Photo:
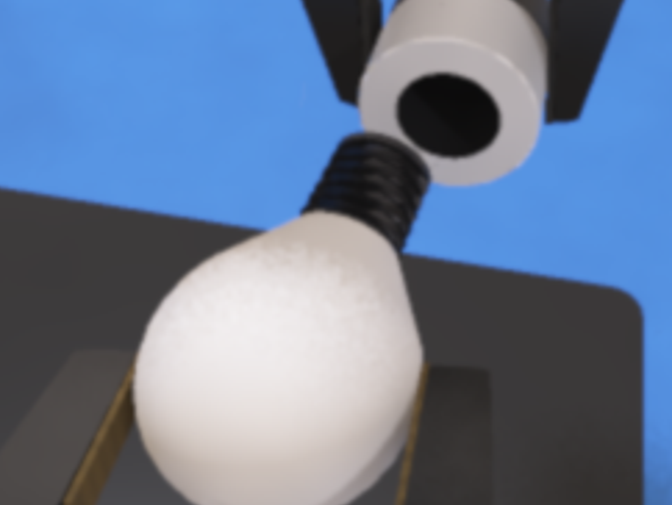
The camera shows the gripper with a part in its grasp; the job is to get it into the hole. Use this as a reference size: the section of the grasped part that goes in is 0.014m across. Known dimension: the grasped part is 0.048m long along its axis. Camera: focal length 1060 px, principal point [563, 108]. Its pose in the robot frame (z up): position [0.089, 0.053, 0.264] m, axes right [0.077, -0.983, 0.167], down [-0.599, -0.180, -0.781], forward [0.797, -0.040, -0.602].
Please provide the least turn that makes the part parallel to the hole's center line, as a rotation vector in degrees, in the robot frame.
[0, 14, 8]

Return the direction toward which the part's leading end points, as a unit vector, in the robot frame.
[0.97, -0.14, 0.21]

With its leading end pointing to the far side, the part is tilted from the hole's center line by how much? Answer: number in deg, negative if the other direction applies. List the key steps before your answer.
If it were straight, the part would be seen about 41° from end-on
It's seen about 56° from end-on
Its rear end leans 56 - 41 = 15° to the far side, so its leading end points to the near side
=> -15

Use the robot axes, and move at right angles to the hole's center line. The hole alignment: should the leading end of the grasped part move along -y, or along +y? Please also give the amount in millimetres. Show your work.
Move right ≈ 6.4 mm, along [0.00, -0.99, -0.14]
Move to the far side ≈ -3.9 mm, along [-0.03, 0.14, -0.99]
y: 6.4 × -0.99 + -3.9 × 0.14 = -6.9 mm
=> -y, 6.9 mm

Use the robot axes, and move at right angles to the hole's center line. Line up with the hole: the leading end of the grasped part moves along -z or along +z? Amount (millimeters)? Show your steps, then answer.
Move right ≈ 6.4 mm, along [0.00, -0.99, -0.14]
Move to the far side ≈ -3.9 mm, along [-0.03, 0.14, -0.99]
z: 6.4 × -0.14 + -3.9 × -0.99 = 3.0 mm
=> +z, 3.0 mm

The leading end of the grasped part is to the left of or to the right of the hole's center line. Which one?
Left

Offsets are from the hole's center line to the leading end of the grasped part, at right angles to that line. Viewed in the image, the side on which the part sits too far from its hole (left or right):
Left

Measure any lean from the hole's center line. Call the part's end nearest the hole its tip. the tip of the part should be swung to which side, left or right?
left

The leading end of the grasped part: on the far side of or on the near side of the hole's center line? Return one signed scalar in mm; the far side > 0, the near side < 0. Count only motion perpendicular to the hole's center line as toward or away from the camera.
3.9

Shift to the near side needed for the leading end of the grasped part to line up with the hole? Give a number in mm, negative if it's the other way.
3.9
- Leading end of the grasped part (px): [384, 163]
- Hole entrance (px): [448, 116]
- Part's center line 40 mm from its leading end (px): [253, 439]
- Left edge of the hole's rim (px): [396, 101]
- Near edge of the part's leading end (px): [391, 134]
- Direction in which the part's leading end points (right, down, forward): [0.25, -0.72, 0.65]
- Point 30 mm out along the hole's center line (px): [406, 267]
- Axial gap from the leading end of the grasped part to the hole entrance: 8.9 mm
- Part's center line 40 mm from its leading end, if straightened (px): [303, 404]
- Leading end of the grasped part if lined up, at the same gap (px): [437, 155]
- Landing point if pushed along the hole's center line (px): [397, 124]
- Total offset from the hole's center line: 7.5 mm
